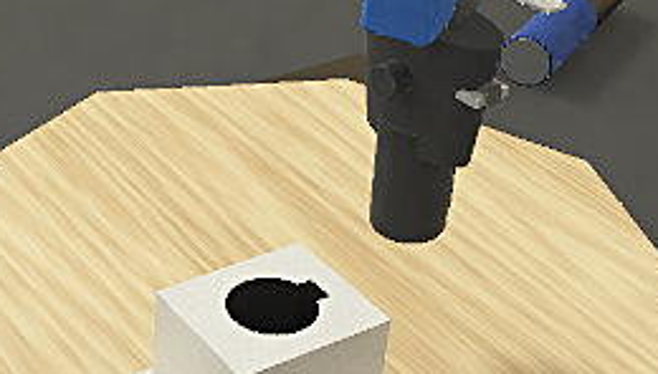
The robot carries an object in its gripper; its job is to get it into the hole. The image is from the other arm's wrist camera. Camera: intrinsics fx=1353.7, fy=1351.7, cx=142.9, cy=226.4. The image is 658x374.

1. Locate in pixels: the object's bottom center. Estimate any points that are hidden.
[406, 222]
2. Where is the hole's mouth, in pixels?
[272, 305]
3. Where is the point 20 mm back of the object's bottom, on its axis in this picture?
[424, 77]
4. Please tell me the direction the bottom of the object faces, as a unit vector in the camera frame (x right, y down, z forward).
[0.02, 0.81, 0.58]
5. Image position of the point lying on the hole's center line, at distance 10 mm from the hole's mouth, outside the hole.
[279, 231]
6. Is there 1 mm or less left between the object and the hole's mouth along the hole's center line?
yes
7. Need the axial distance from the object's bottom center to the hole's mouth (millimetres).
0.3 mm
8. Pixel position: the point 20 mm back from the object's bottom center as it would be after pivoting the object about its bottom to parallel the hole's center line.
[430, 75]
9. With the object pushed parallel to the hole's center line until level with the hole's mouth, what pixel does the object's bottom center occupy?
[406, 225]
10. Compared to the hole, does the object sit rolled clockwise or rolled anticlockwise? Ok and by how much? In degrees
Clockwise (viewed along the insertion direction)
anticlockwise, 5°
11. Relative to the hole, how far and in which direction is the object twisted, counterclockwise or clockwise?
It's twisted 5° counterclockwise.
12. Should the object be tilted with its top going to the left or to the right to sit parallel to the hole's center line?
right
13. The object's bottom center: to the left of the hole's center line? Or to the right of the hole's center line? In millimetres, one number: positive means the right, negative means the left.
14.0
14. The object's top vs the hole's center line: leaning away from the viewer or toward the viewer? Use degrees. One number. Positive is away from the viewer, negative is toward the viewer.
-2
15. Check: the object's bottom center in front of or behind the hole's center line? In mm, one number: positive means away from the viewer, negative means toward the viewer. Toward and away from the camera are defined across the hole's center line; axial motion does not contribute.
19.3
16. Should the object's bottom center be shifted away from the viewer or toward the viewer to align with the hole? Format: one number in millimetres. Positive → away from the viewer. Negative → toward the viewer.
-19.3
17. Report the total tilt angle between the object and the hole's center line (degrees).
2°
